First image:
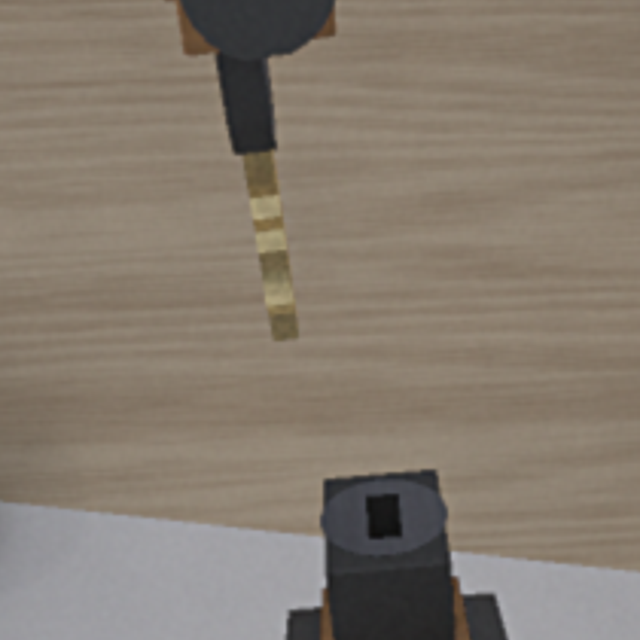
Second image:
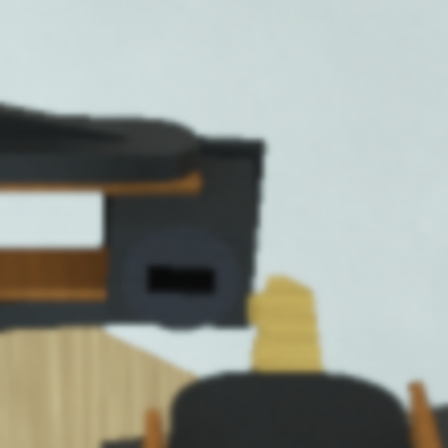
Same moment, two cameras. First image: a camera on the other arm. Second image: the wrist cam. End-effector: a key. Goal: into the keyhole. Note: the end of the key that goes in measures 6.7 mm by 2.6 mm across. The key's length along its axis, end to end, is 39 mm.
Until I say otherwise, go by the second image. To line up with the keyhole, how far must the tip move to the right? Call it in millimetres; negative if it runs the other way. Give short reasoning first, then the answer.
Tip at [276, 287], keyhole at [181, 280]
Gap along the axis ≈ 16.2 mm
Pushed straight in, it lands at [269, 217]
Its miss has a component of 90.8 px to the right
Scale that way ≈ 9.39 px/mm
Offset = 90.8 / 9.39 = 9.7 mm
=> -9.7
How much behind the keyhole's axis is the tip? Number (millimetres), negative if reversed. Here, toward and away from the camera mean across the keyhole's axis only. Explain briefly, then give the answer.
The second image: tip at [276, 287], keyhole at [181, 280]
The first image: tip at [286, 335], keyhole at [383, 516]
Let g be the gap along the axis, d the offset away from the second image's camera, and s the offset to the right in the second image
s ≈ 9.7 mm
In the second image it looks 0.6 mm out along the axis: 0.45 g + 0.89 d - 0.06 s = 0.6
In the first image it looks 18.3 mm out along the axis: 0.81 g + 0.06 d + 0.58 s = 18.3
Solving: g = 16.2 mm, d = -6.8 mm
=> -6.8
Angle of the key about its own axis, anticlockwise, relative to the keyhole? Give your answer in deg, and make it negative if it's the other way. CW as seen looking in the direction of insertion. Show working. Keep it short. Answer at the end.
Across its tip, its midline runs from [266, 287] to [286, 287]
Matched to the keyhole, that would run from [266, 286] to [286, 288]
So it's rolled about 2° anticlockwise
=> 2
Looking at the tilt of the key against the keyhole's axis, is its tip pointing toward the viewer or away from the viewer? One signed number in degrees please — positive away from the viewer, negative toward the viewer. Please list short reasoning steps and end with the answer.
Tip at [276, 287]
20 mm back along its center line: [284, 390]
If it were straight, that would be at [287, 394]
The difference has a component of 3.6 px toward the viewer
At about 10.14 px/mm, that's 3.6 / 10.14 = 0.4 mm
Its tail end leans asin(0.4 / 20) = 1° that way, so its tip points away from the viewer
=> 1
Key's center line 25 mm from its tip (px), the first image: [246, 76]
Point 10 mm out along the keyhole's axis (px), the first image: [376, 430]
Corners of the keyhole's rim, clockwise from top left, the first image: [365, 496], [398, 493], [403, 537], [368, 540]
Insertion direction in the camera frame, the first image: [0.09, 0.82, 0.56]
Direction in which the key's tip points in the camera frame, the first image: [0.11, 0.81, 0.57]
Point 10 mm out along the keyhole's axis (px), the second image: [180, 324]
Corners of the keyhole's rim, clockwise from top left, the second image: [147, 264], [216, 267], [214, 295], [145, 292]
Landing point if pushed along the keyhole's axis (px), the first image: [304, 473]
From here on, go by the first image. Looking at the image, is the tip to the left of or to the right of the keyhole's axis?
Left
